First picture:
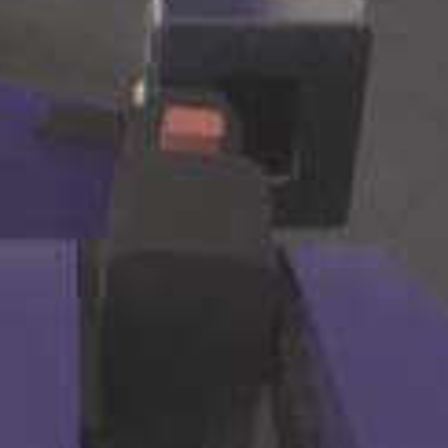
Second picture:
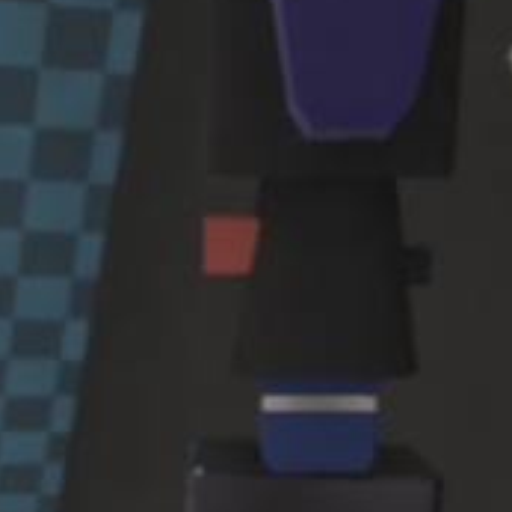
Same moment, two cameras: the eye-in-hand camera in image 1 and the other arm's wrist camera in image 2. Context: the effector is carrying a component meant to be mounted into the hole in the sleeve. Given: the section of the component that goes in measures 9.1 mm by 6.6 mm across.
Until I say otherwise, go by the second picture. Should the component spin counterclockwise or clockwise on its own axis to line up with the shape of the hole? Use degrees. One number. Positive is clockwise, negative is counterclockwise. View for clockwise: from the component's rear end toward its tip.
-3
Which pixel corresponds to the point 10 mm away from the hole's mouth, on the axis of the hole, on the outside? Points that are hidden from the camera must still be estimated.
x=316, y=338
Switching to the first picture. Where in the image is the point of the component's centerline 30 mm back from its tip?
x=181, y=315
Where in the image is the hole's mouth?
x=255, y=129
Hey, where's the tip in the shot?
x=180, y=131
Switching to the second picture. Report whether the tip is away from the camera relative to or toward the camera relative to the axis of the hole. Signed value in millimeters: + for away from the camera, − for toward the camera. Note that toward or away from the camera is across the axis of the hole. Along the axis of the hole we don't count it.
-7
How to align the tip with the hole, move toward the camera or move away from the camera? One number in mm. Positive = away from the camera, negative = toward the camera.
7
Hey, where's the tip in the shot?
x=317, y=464
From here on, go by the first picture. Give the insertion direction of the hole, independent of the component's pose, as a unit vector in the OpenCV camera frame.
[0.05, -0.54, 0.84]
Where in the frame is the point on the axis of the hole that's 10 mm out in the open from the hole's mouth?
x=265, y=186
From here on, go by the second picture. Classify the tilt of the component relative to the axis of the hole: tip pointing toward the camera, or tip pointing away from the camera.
Away
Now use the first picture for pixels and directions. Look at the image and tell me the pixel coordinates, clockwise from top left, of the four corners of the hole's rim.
x=217, y=78, x=303, y=80, x=292, y=179, x=210, y=177
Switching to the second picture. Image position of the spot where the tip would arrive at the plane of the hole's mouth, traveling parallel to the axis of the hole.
x=316, y=468
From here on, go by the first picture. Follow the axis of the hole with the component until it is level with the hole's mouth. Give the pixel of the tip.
x=180, y=129
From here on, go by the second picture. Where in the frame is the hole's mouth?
x=309, y=456
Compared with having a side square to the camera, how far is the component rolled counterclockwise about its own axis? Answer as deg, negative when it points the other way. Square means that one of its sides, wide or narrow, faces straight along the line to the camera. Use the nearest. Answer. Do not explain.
2
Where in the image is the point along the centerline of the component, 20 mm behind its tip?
x=326, y=205
